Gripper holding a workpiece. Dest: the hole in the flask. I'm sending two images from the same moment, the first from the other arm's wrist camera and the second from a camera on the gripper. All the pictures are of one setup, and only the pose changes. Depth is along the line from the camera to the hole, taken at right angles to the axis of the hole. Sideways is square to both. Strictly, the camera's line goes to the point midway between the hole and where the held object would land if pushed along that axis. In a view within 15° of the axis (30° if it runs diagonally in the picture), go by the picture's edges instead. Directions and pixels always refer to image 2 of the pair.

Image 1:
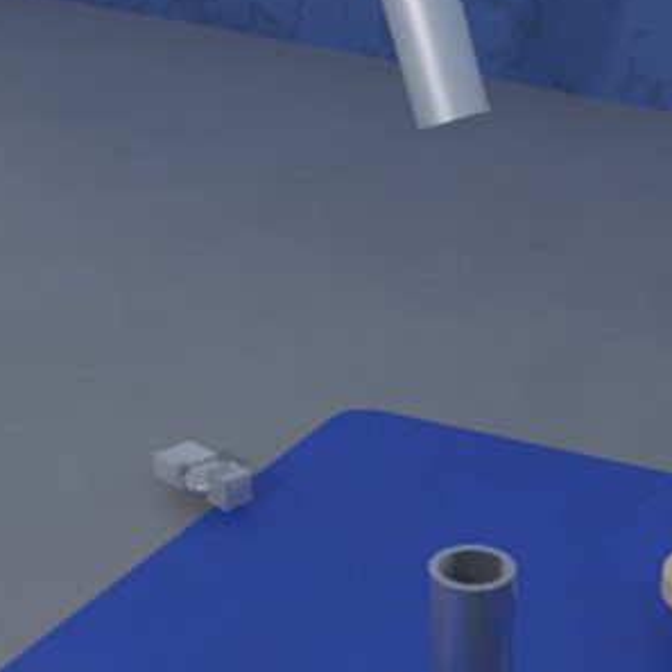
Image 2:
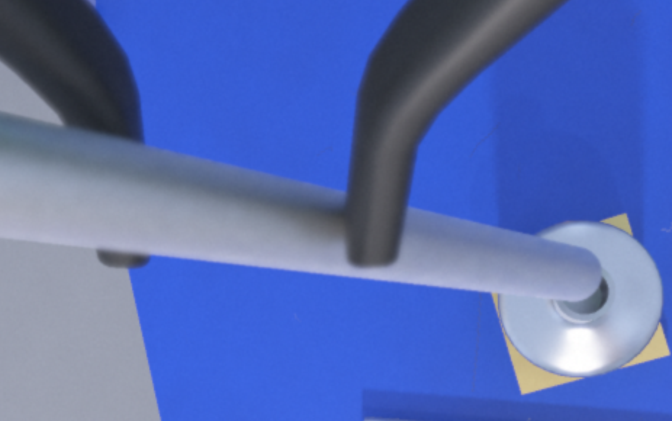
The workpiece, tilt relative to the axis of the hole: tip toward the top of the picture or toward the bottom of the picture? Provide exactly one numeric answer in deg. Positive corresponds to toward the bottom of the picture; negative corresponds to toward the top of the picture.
0

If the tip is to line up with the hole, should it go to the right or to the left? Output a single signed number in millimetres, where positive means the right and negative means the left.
4.6
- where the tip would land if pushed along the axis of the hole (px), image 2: (565, 292)

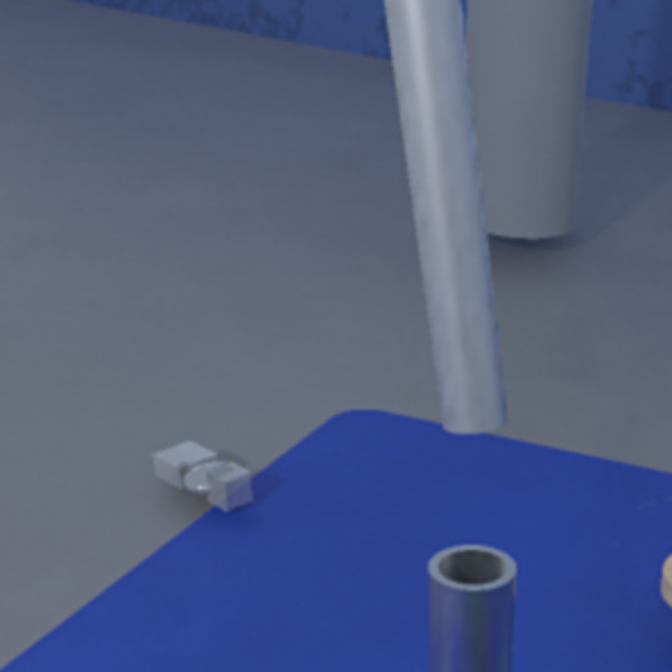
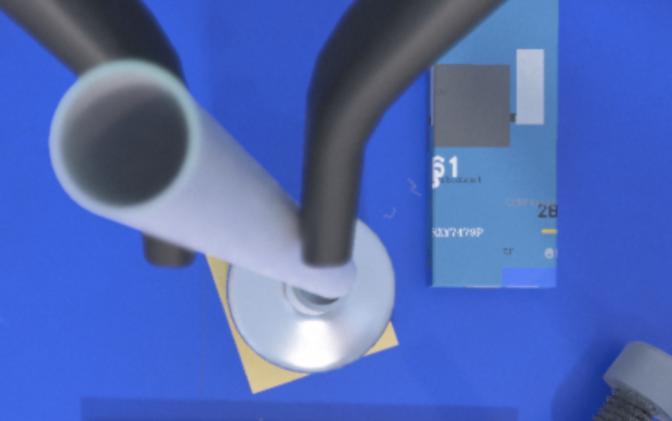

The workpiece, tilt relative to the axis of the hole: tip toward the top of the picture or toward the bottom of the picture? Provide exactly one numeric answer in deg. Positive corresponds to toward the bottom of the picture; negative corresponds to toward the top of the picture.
0

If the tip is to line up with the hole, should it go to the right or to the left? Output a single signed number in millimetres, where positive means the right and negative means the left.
0.0
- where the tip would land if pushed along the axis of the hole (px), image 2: (322, 280)

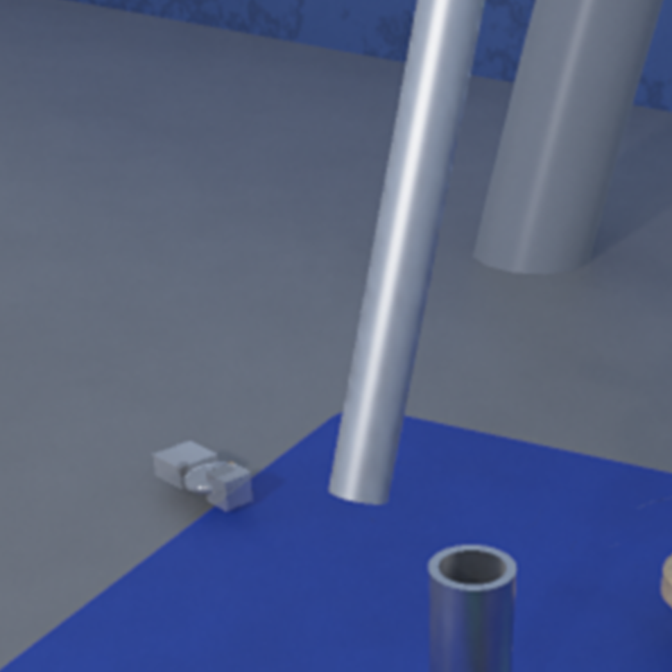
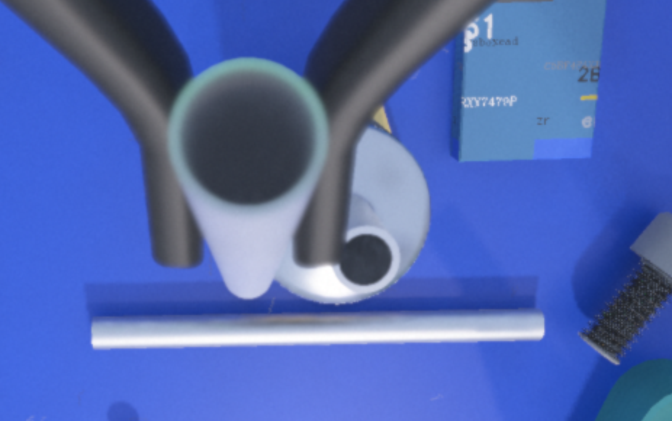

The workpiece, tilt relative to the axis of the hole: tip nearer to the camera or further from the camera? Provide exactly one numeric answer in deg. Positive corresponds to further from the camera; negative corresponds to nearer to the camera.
20

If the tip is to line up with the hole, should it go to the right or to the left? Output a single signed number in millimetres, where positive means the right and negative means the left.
23.3
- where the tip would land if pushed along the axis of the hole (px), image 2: (247, 267)

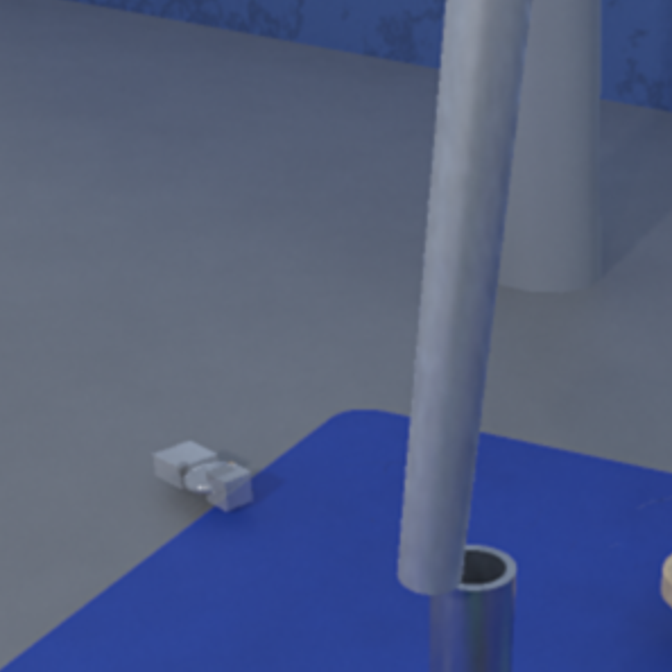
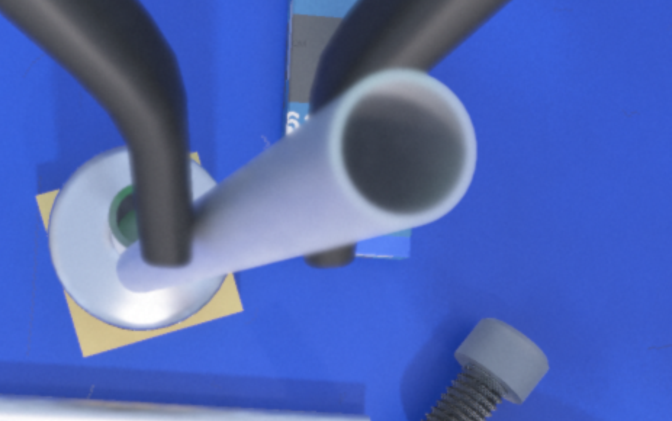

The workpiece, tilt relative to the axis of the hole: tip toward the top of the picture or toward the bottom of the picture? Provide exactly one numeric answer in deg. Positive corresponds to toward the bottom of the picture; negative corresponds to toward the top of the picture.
0

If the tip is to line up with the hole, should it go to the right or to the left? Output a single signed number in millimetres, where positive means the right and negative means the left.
0.5
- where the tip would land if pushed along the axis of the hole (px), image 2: (141, 270)

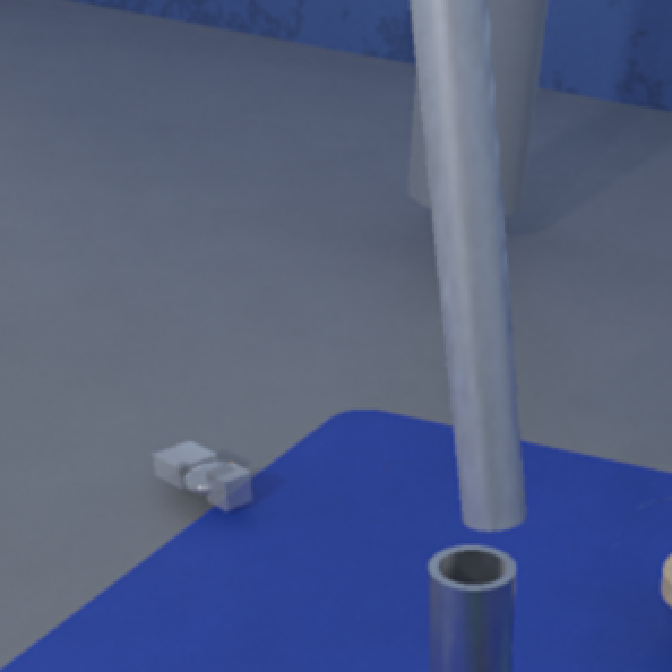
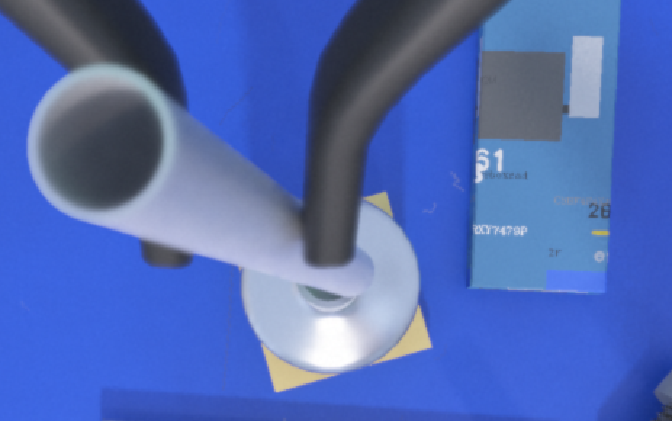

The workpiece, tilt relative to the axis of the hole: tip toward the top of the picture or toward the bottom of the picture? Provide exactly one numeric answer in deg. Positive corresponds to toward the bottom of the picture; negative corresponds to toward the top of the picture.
0

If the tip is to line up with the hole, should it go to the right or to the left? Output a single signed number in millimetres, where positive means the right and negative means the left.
-4.2
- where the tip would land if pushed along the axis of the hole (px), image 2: (348, 274)

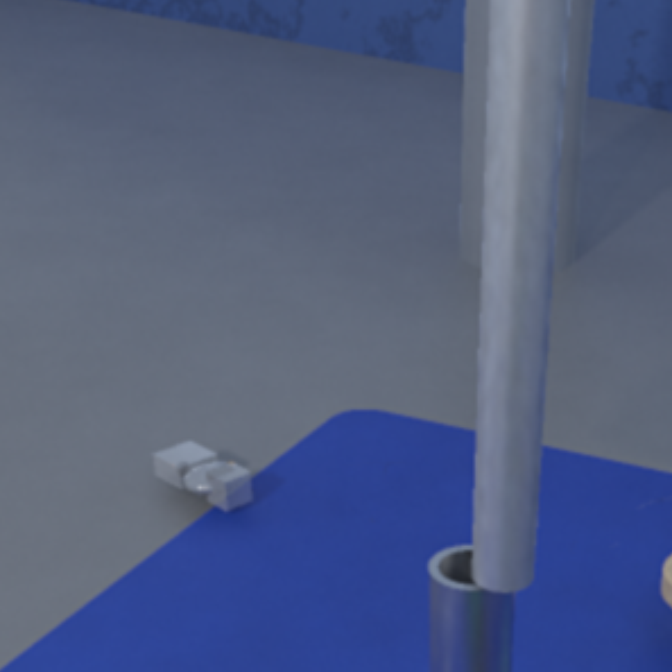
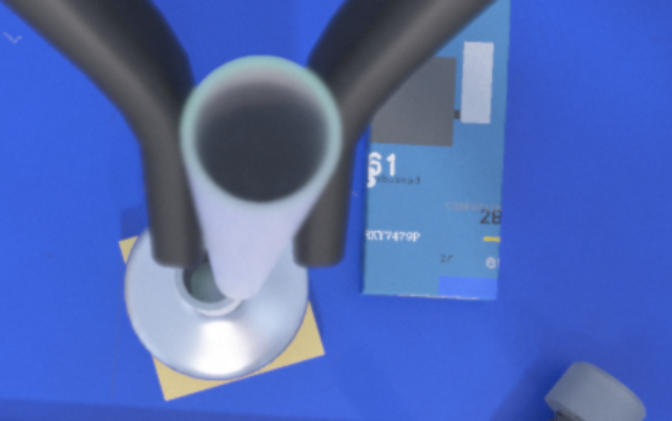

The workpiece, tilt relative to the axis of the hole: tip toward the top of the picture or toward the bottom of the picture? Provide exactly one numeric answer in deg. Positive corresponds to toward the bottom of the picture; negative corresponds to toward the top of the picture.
0

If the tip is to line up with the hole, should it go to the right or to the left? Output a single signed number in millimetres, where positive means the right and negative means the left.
-6.0
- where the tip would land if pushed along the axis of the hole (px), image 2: (239, 275)
